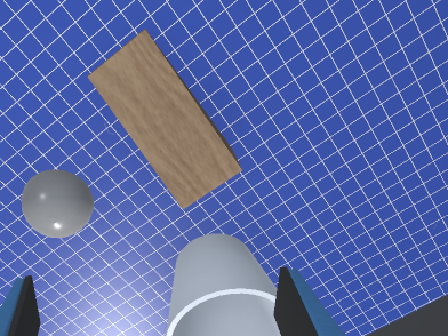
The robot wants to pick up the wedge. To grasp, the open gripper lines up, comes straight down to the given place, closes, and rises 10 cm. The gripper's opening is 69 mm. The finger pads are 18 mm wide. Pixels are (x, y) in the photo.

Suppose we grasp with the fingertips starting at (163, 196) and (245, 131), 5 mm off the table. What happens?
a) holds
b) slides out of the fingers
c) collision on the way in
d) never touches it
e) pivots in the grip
a
